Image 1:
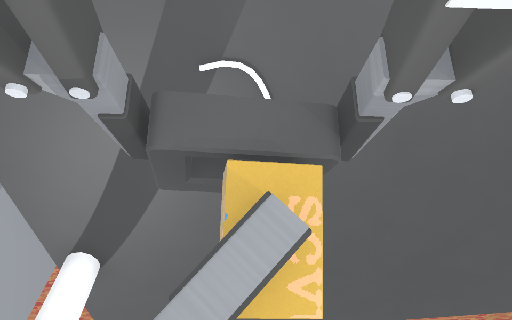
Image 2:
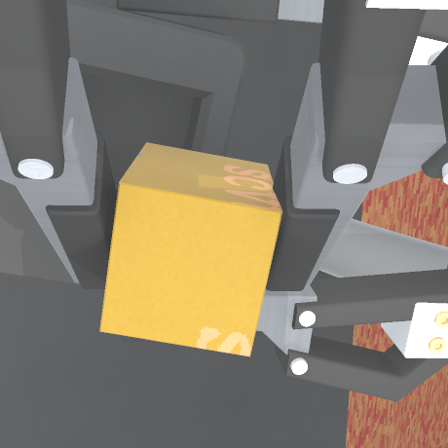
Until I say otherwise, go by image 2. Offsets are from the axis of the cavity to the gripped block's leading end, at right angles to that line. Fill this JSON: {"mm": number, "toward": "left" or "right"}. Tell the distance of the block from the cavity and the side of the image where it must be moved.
{"mm": 15, "toward": "left"}
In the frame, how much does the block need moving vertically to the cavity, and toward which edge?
14 mm, toward the top edge
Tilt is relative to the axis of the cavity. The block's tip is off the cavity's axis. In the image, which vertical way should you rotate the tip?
Up
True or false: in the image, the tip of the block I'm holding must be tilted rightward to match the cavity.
False
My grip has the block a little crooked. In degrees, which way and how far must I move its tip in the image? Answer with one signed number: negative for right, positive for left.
8°
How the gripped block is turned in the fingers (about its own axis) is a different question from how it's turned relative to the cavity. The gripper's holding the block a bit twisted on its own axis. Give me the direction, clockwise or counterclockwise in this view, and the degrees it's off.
Clockwise, 9°
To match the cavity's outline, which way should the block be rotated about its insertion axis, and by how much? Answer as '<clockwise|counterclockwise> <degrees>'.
clockwise 3
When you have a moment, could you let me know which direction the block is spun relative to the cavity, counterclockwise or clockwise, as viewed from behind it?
Counterclockwise
